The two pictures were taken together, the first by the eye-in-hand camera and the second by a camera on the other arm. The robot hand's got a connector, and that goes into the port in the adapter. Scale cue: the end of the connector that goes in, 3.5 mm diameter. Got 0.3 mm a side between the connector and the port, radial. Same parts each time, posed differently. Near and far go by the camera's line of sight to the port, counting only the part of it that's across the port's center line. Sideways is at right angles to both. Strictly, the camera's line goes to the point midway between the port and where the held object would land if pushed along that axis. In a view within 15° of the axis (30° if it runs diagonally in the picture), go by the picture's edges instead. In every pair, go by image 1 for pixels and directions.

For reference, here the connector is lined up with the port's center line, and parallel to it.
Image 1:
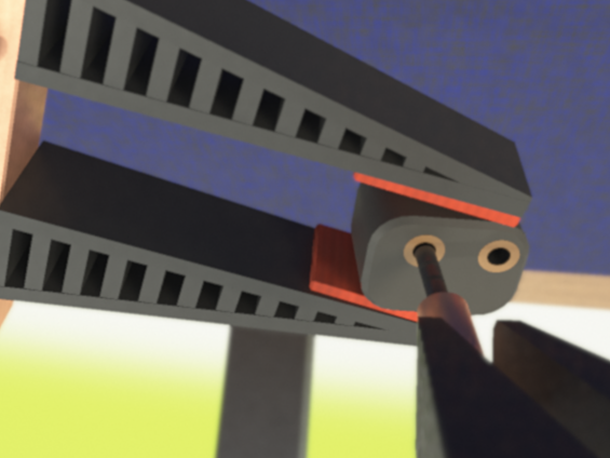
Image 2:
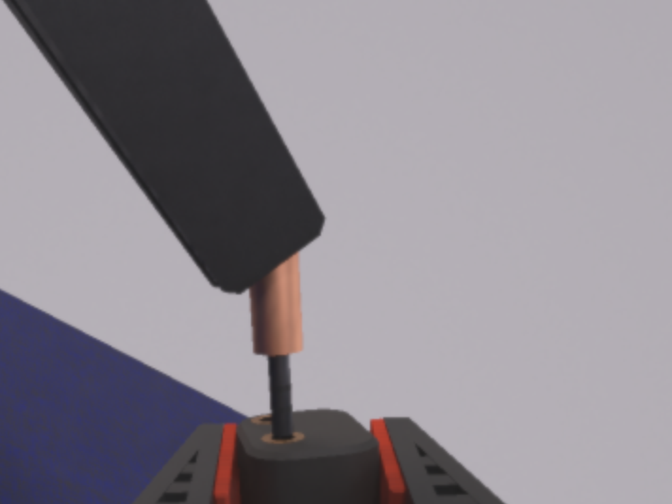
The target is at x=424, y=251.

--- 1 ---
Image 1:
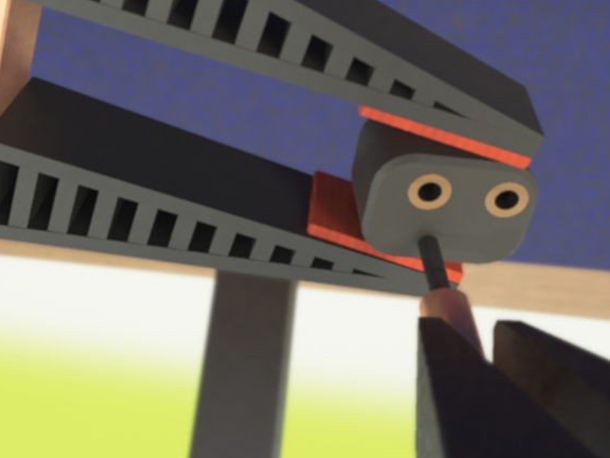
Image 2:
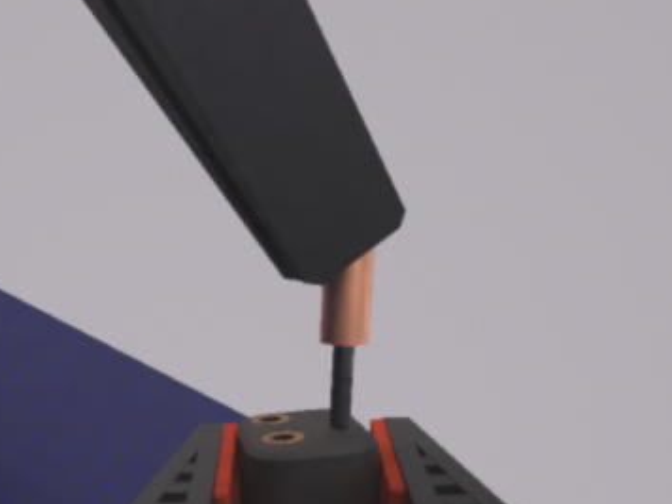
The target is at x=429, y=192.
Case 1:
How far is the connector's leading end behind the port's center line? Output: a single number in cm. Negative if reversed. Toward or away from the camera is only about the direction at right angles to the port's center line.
+0.95

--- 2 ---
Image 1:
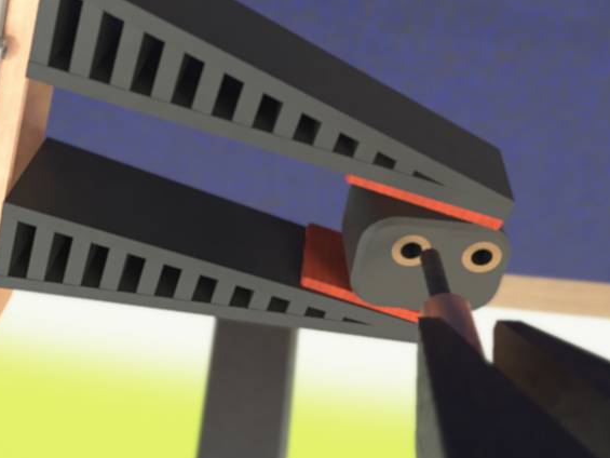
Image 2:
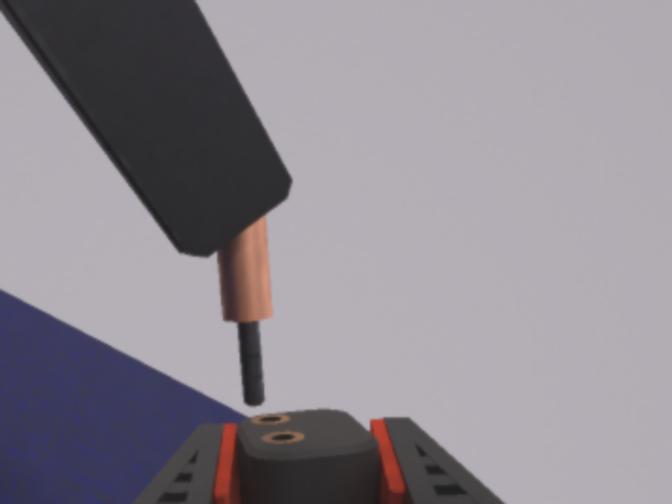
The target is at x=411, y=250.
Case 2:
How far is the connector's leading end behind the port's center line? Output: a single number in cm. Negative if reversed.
-0.33
